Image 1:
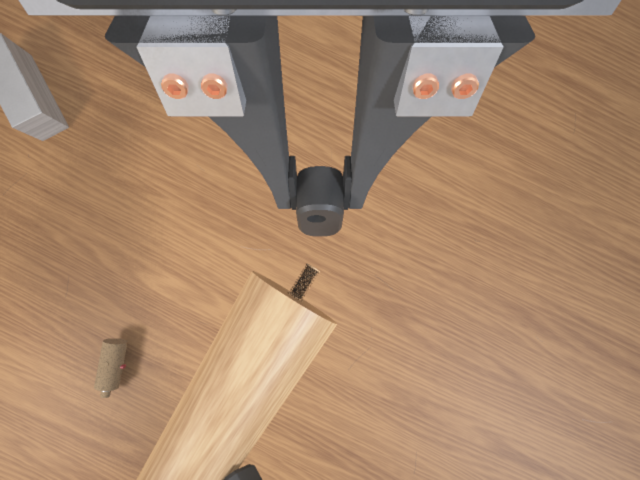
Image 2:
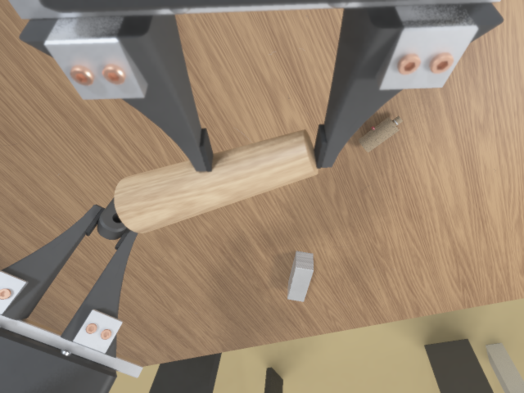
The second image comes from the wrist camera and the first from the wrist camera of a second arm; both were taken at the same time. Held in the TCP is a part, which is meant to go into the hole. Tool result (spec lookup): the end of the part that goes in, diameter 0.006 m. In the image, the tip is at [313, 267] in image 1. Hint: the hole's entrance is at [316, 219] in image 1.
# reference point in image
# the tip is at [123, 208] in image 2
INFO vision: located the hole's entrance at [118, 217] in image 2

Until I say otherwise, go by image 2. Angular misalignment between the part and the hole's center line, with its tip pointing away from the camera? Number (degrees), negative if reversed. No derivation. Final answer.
-6

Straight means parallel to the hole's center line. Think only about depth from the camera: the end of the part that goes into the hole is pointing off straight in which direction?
Toward the camera

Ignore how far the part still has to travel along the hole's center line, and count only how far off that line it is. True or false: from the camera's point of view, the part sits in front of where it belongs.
True

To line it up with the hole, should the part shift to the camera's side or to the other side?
the other side
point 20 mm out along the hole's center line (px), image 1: [316, 273]
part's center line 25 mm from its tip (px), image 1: [272, 332]
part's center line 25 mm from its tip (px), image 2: [157, 198]
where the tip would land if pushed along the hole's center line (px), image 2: [118, 221]
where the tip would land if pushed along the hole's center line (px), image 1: [313, 216]

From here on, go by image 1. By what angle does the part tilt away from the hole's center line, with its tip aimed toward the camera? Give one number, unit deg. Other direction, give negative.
13
